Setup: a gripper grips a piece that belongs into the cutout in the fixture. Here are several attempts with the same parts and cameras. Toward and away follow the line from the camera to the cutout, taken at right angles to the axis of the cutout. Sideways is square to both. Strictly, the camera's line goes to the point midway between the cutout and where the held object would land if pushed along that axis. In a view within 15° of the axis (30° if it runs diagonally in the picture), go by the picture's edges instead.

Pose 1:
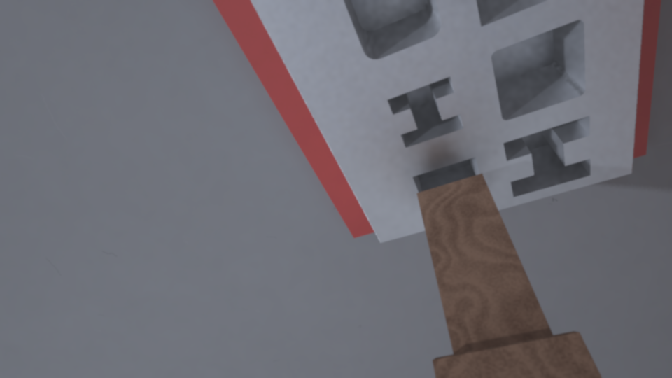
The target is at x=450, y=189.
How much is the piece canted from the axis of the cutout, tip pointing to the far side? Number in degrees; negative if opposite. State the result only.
0.0

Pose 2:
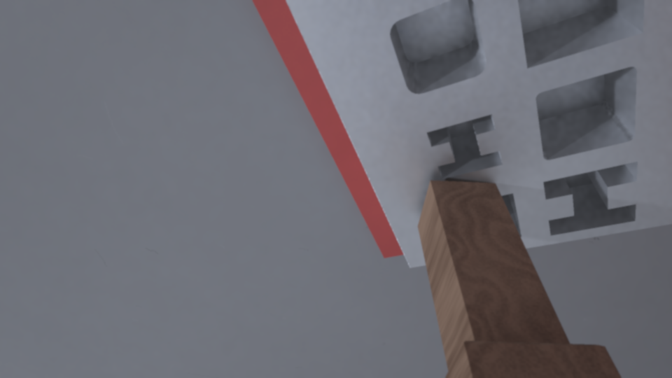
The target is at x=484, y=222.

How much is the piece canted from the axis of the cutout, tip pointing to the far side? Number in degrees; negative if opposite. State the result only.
-2.9

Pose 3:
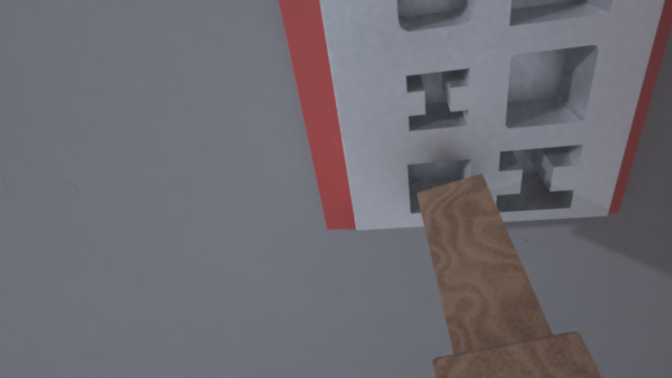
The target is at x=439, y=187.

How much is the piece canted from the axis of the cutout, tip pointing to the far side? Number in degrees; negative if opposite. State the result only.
-8.7

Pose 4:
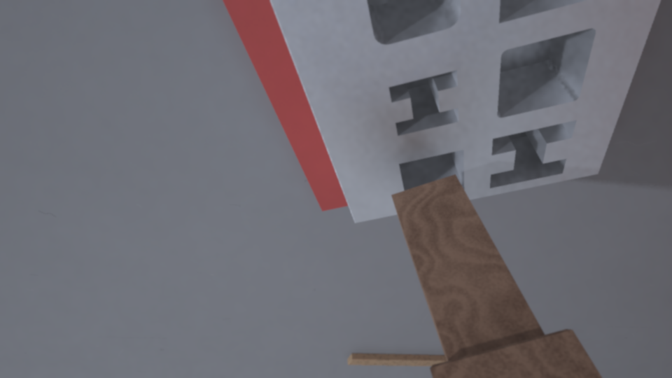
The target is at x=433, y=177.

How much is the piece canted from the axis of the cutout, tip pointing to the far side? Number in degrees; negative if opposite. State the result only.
+6.1

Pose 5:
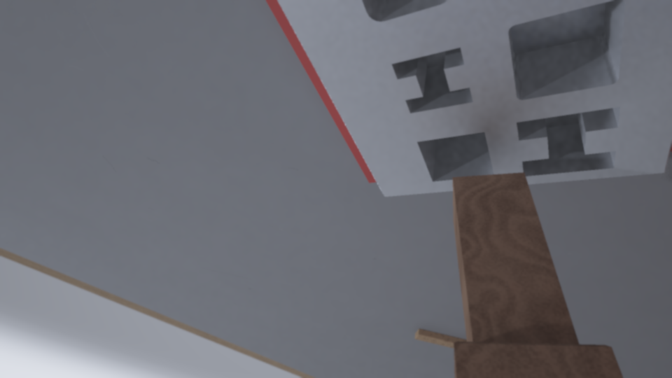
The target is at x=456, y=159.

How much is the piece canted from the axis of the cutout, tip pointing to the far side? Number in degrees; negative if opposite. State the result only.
+8.4

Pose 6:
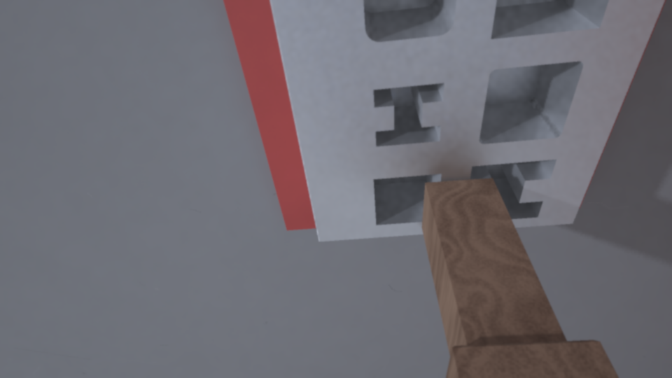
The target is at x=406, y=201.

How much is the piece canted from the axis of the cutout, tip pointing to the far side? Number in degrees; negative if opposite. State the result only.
0.0

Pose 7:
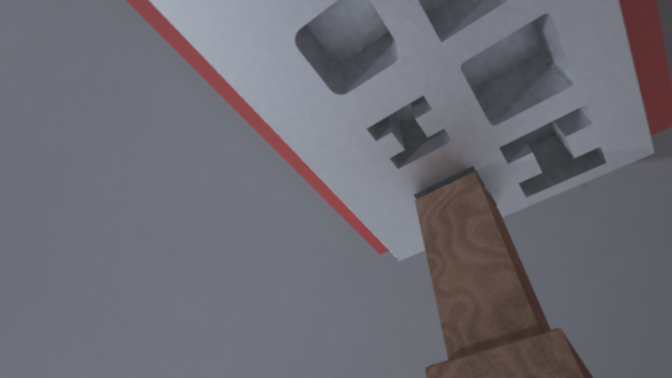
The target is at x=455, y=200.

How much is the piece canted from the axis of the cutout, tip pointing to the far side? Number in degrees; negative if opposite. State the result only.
+0.5

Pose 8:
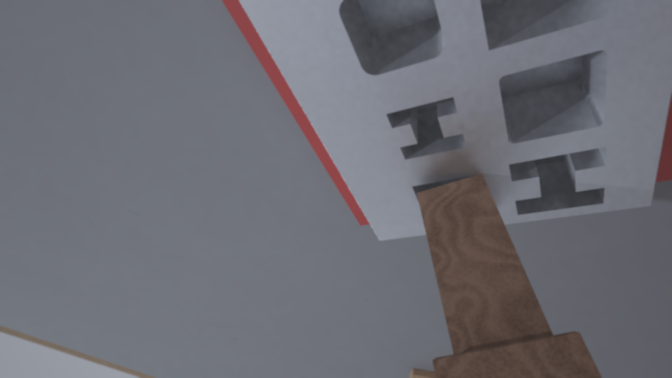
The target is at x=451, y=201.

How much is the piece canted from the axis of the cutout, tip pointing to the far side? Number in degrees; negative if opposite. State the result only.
+5.5
